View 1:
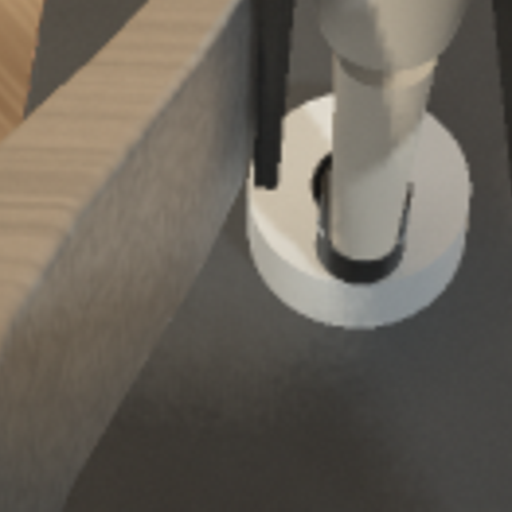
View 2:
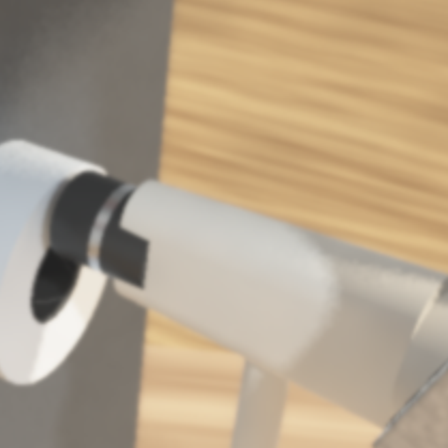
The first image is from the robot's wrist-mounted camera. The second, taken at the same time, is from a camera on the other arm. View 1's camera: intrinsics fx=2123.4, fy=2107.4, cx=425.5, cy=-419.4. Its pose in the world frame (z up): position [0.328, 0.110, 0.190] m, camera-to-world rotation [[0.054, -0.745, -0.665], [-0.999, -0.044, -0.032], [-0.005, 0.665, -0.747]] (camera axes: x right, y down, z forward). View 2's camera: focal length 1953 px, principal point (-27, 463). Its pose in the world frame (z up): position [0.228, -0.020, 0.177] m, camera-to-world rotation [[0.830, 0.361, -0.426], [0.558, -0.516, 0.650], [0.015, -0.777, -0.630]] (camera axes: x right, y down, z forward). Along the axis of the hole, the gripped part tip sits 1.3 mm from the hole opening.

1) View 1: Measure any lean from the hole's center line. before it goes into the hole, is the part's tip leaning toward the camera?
yes
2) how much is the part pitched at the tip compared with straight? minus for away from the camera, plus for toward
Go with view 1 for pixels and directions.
+2°
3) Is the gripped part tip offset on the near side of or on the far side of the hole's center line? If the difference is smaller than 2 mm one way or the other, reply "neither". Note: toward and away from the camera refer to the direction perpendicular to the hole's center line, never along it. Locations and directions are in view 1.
Near side
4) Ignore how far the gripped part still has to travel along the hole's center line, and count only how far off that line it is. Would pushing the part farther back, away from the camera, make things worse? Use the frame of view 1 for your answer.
No
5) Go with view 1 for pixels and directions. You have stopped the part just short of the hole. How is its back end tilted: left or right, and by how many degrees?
Right, 2°
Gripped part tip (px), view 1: (359, 247)
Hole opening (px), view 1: (359, 185)
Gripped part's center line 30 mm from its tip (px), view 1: (383, 42)
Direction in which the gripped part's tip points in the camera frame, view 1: [-0.09, 0.76, 0.64]
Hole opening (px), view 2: (57, 276)
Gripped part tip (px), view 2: (73, 211)
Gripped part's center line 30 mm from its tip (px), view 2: (382, 340)
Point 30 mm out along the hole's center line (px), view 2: (362, 390)
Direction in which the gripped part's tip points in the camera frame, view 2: [-0.81, -0.40, 0.43]
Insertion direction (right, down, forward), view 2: [-0.83, -0.36, 0.43]
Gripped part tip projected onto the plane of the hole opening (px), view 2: (60, 206)
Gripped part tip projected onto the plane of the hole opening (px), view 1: (358, 255)
